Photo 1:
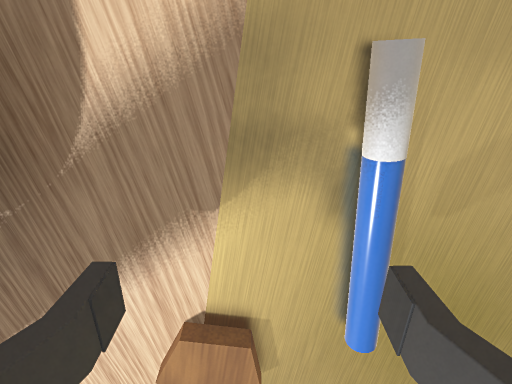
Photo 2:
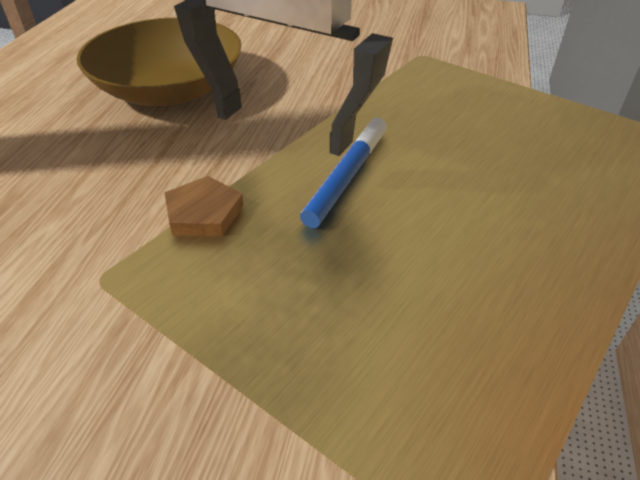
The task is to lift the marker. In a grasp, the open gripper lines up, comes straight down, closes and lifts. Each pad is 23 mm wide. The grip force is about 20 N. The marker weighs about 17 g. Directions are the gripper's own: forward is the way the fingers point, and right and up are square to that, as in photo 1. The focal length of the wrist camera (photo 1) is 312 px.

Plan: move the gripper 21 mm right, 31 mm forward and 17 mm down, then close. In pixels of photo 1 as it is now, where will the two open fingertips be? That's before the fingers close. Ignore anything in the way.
(197, 269) and (396, 272)

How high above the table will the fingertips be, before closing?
4 mm

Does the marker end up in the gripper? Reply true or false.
true
